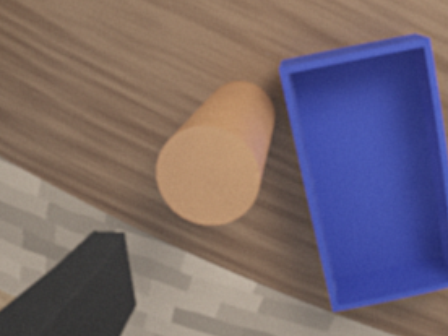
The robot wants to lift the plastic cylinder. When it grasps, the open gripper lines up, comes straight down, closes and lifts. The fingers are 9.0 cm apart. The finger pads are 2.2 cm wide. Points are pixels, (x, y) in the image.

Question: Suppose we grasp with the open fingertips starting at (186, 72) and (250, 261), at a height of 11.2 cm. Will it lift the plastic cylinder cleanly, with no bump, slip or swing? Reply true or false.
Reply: true
